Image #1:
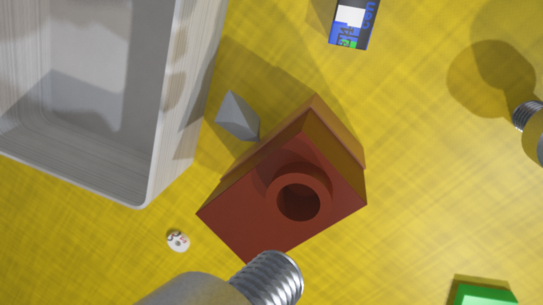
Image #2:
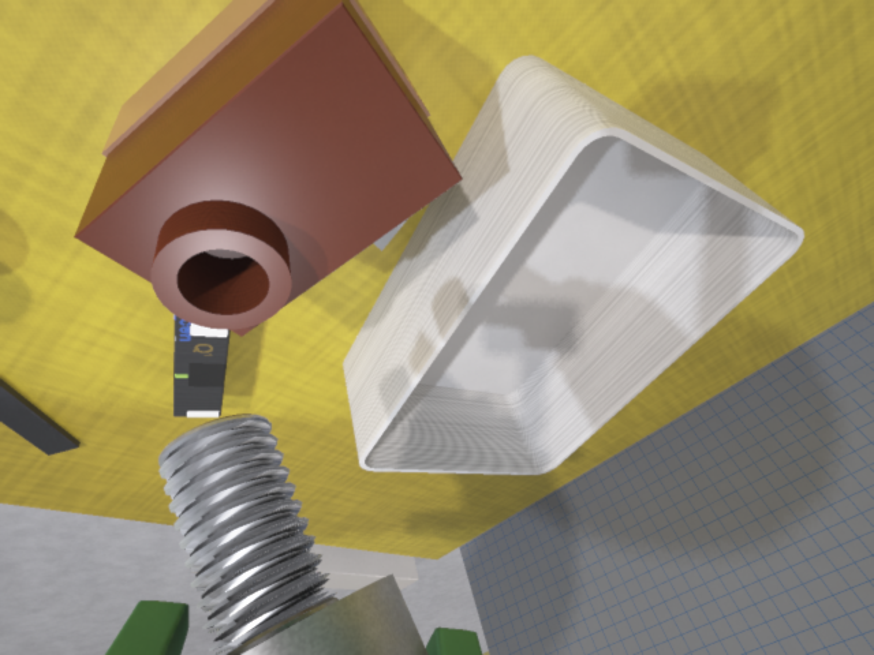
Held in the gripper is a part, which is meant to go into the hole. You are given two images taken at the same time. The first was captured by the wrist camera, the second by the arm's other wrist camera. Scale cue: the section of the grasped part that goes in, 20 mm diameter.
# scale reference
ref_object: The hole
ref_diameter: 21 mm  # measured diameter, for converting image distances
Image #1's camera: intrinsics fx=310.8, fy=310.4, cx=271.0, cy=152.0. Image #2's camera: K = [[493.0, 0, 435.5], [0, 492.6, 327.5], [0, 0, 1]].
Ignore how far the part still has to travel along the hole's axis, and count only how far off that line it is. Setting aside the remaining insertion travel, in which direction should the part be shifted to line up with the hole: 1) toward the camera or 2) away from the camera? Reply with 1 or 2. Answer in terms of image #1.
1
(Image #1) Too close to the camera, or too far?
Too far.
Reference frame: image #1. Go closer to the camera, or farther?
Closer.
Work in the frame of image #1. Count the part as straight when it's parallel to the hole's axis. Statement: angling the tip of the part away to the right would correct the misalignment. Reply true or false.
false
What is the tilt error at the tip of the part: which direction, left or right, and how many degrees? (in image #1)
Right, 18.6°
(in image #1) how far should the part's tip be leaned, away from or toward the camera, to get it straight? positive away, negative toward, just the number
-9.1°
